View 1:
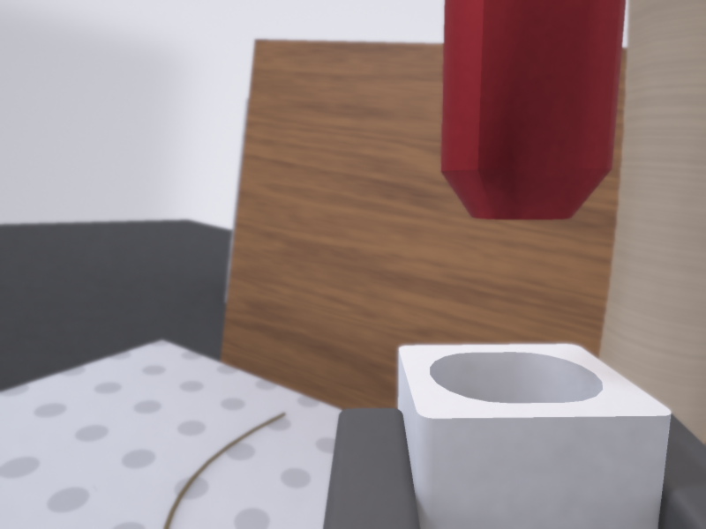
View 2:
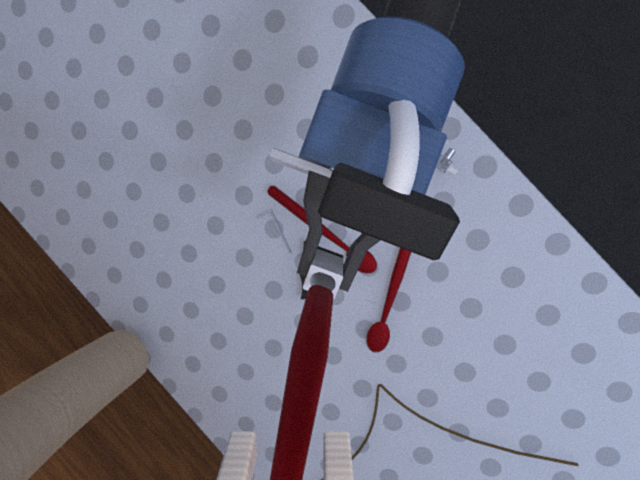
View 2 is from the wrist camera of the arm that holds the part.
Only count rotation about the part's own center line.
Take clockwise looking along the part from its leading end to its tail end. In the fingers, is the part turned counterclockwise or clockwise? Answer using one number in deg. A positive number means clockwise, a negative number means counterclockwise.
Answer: -20
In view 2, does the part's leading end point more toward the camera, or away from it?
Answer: away
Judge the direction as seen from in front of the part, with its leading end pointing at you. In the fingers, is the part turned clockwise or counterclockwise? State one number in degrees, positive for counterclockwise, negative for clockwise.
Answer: 20
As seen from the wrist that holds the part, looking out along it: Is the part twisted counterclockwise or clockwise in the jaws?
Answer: clockwise
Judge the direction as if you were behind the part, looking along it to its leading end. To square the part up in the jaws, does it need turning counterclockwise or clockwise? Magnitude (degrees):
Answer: counterclockwise, 20 deg
